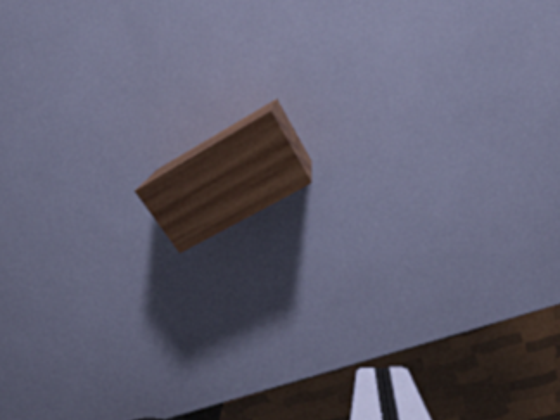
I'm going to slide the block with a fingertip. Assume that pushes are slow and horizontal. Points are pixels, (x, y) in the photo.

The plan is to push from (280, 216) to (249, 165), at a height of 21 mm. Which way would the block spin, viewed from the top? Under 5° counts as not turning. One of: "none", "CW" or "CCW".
CCW

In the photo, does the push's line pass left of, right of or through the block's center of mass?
Right of it

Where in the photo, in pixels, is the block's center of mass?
(228, 175)

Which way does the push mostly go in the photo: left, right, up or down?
up
